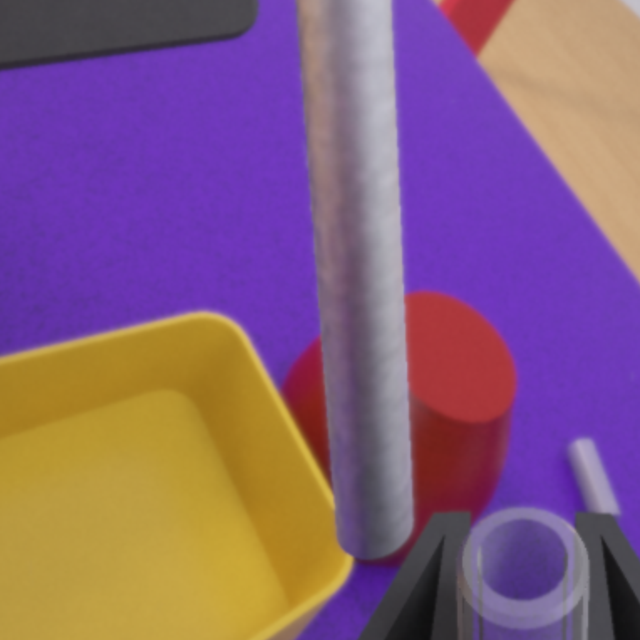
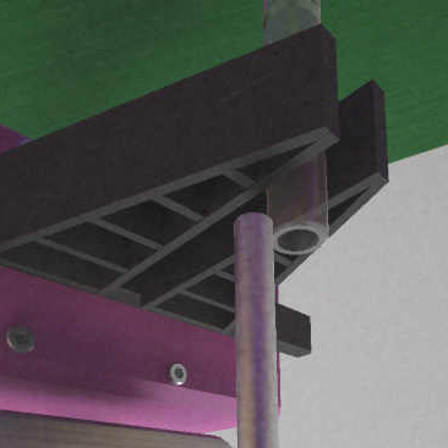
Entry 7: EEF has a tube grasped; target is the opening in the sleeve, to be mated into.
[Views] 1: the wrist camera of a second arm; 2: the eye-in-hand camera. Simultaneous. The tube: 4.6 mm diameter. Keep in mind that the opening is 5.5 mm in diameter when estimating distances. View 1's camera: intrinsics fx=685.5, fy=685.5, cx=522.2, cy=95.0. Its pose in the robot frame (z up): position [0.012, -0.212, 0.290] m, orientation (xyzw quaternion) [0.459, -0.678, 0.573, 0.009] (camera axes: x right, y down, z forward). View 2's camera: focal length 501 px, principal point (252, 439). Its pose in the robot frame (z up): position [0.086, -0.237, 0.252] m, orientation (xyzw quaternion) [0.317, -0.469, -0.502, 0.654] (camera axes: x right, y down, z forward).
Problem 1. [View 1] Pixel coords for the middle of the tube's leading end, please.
(375, 525)
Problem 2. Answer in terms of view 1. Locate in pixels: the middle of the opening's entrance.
(522, 557)
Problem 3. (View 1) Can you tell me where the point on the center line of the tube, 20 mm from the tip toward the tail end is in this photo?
(357, 222)
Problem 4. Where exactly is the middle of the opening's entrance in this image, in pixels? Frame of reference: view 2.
(297, 240)
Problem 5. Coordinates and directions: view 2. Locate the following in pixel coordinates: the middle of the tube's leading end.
(253, 223)
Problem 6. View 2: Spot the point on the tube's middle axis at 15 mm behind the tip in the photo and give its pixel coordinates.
(255, 346)
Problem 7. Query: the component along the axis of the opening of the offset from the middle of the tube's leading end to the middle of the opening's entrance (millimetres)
1.7
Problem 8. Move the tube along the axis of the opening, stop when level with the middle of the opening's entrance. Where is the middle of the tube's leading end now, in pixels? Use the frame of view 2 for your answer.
(253, 211)
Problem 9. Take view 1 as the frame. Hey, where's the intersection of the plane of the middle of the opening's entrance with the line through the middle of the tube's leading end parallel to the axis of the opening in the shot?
(376, 547)
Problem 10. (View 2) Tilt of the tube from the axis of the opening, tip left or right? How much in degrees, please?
0°
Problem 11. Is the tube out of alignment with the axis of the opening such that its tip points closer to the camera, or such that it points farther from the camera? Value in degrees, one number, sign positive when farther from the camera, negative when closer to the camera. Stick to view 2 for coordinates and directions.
0
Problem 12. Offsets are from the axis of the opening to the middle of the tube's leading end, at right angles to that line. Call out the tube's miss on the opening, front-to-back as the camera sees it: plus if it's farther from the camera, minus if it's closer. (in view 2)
-7.1 mm
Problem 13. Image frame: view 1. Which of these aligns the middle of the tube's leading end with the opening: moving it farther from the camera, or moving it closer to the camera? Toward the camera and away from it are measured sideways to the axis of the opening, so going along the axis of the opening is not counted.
closer
